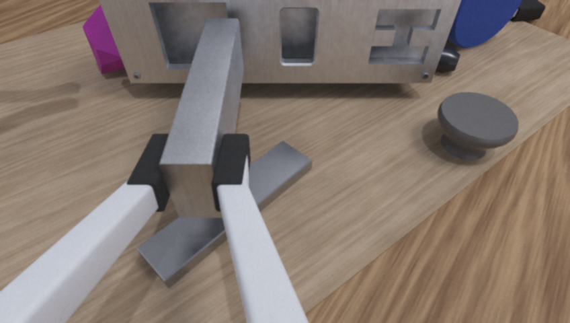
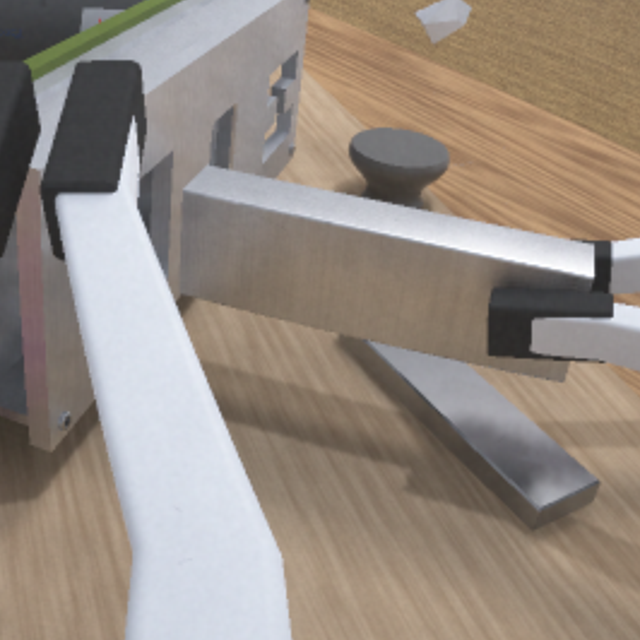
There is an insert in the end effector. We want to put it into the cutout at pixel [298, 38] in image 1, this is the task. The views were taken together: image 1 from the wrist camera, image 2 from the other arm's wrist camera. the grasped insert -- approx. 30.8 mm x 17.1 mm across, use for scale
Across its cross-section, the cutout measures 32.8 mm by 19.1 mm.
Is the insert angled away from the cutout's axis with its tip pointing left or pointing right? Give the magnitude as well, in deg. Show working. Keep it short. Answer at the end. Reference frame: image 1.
Tip at [225, 46]
50 mm back along its center line: [213, 103]
If it were straight, that would be at [213, 104]
The difference has a component of 0.2 px left
At about 2.26 px/mm, that's 0.2 / 2.26 = 0.1 mm
Its rear end leans asin(0.1 / 50) = 0° that way
=> 0°

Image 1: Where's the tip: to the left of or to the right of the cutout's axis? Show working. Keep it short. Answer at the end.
Tip at [225, 46], cutout at [298, 38]
Gap along the axis ≈ 7.5 mm
Pushed straight in, it lands at [227, 39]
Its miss has a component of 71.0 px left
Scale that way ≈ 1.8 px/mm
Offset = 71.0 / 1.8 = 39.4 mm
=> left

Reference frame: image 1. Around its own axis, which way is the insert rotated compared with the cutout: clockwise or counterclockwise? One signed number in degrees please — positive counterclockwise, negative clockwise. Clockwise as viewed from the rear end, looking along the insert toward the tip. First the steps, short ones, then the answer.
Across its tip, its midline runs from [210, 46] to [241, 46]
Matched to the cutout, that would run from [210, 46] to [241, 46]
So it's rolled about 0°
=> 0

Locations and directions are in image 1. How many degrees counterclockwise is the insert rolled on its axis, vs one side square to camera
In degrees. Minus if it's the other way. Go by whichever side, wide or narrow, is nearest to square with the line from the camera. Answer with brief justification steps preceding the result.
Across its tip, its midline runs from [210, 46] to [241, 46]
Square to the camera, that would run from [210, 41] to [241, 50]
So it's rolled about 18° counterclockwise
=> 18

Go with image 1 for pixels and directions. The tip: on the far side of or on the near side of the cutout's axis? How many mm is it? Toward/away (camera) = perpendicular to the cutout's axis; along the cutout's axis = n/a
5.2 mm to the far side

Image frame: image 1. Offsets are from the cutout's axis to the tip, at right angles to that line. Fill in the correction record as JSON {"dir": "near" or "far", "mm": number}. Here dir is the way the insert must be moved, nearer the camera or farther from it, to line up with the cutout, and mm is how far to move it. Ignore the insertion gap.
{"dir": "near", "mm": 5.2}

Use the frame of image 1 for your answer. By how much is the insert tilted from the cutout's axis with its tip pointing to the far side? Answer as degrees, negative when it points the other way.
1

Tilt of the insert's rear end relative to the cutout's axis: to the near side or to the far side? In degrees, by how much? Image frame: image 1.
1° to the near side
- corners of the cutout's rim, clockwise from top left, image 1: [281, 9], [317, 9], [313, 64], [281, 64]
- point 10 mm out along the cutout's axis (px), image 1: [298, 47]
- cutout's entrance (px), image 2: [221, 166]
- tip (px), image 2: [193, 229]
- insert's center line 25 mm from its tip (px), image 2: [284, 250]
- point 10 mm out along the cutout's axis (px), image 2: [253, 173]
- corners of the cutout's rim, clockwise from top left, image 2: [213, 125], [236, 105], [229, 202], [206, 227]
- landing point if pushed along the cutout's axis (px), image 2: [167, 223]
